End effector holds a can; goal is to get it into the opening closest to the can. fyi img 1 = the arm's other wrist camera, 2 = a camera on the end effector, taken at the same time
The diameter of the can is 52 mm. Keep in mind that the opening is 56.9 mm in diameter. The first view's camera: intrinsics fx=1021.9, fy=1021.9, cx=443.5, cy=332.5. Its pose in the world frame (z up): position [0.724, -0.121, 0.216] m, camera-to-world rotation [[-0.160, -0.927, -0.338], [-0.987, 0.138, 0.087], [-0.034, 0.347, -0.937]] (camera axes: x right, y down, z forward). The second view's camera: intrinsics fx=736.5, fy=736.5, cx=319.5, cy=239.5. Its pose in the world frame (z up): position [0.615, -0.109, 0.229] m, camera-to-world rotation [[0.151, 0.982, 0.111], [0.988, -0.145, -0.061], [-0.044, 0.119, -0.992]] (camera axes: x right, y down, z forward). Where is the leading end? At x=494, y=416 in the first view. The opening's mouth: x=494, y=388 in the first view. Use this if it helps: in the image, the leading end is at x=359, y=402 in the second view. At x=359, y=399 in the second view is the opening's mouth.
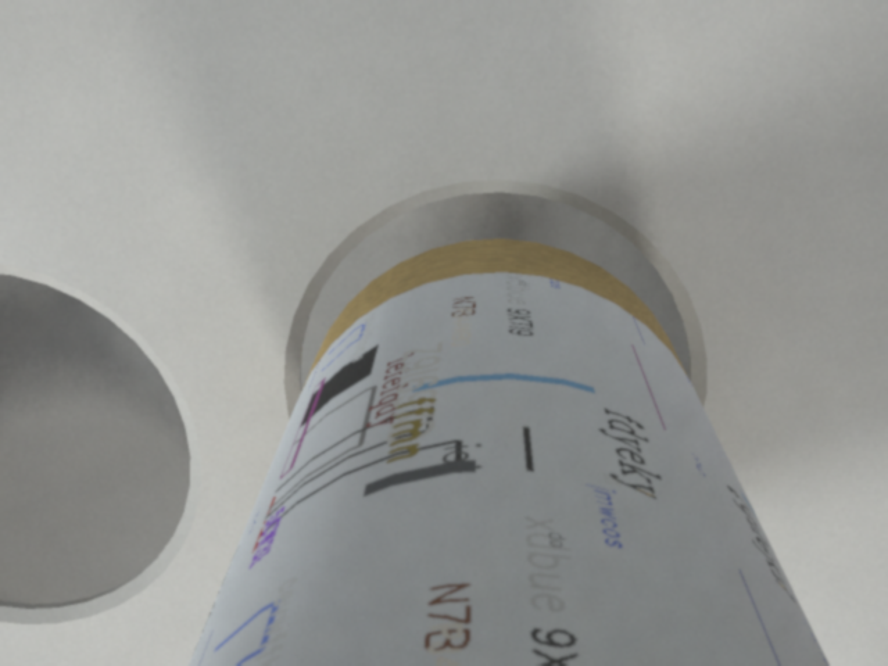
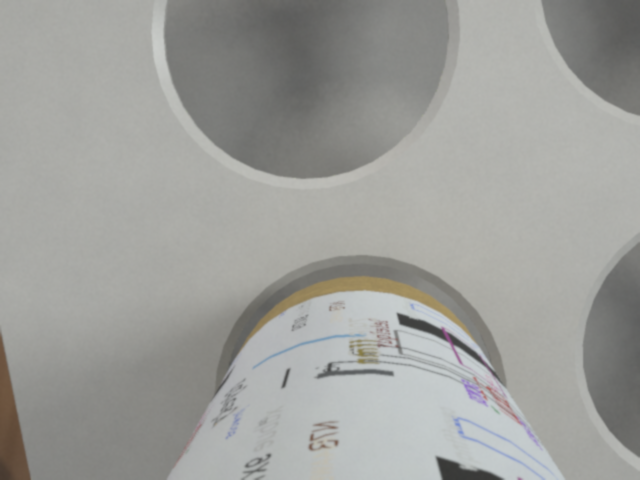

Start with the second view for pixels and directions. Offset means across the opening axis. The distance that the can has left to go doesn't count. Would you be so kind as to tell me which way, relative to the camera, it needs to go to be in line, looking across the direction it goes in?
Away from the camera
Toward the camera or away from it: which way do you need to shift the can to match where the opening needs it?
Away
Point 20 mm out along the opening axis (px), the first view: x=495, y=451
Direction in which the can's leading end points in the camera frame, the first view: [0.03, -0.35, 0.94]
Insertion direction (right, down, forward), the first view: [0.03, -0.35, 0.94]
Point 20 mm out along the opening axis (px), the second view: x=360, y=436
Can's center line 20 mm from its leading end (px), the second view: x=360, y=442
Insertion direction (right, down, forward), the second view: [0.04, -0.12, 0.99]
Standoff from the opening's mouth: 6.2 mm
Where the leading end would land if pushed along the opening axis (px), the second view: x=359, y=392
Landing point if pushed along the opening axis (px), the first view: x=494, y=397
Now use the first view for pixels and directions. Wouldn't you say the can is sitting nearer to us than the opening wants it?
No
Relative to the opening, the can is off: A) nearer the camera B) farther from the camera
B
